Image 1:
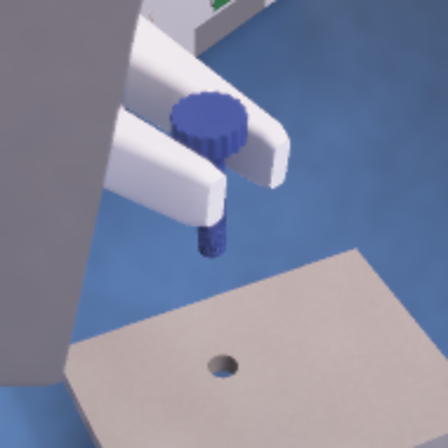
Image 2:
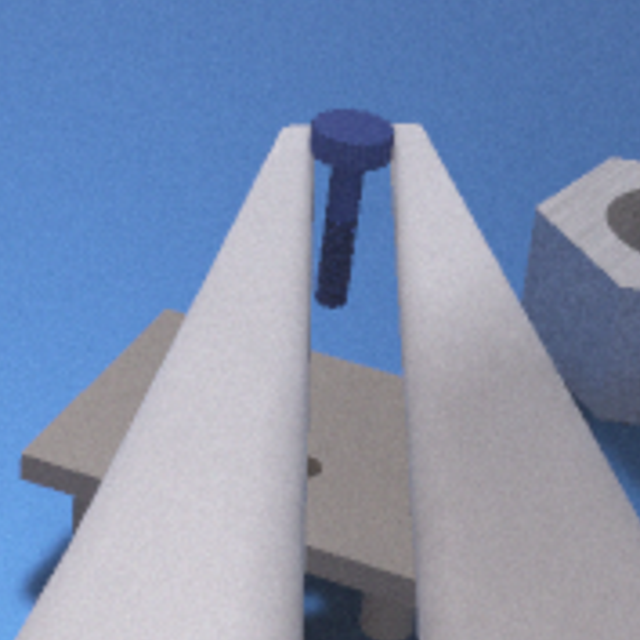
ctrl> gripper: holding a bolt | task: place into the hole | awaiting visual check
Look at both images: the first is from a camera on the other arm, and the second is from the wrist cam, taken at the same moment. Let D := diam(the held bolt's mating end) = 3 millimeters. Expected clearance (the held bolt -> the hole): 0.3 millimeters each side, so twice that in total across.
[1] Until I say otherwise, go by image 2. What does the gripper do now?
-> Shift the bolt 1 mm left and 1 mm to the far side. Then push it straight in.

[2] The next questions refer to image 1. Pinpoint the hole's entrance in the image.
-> x=222, y=366

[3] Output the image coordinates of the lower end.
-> x=212, y=248

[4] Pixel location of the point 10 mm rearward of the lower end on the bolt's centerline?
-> x=210, y=174

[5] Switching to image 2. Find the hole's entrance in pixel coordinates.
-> x=303, y=466

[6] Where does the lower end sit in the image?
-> x=330, y=300

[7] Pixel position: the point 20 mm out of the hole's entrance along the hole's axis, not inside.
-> x=322, y=280

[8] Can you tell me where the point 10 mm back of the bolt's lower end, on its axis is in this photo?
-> x=343, y=200

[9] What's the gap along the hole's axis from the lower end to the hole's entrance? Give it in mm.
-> 19 mm

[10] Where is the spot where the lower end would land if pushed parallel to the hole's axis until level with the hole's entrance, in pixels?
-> x=312, y=473

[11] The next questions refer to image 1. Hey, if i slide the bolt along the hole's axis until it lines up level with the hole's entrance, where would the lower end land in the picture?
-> x=211, y=366

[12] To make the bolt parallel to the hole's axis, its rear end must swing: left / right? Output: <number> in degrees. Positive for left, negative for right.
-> -1

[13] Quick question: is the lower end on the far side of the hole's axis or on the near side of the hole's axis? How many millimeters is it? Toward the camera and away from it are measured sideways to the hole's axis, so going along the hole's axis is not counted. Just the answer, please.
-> 0 mm

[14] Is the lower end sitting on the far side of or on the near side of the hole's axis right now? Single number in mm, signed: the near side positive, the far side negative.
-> 0
